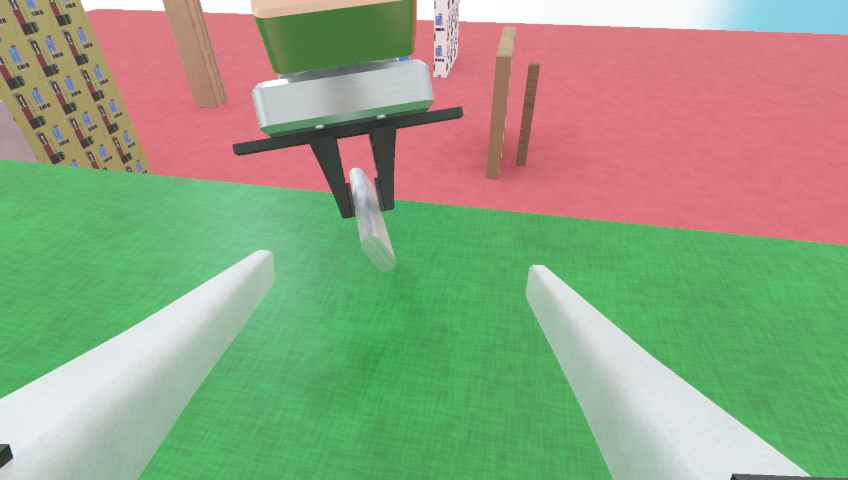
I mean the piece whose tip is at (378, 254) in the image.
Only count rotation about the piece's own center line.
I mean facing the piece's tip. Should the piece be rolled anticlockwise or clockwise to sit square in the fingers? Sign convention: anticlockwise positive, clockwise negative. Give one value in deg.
-25
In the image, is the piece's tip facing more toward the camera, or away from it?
Toward
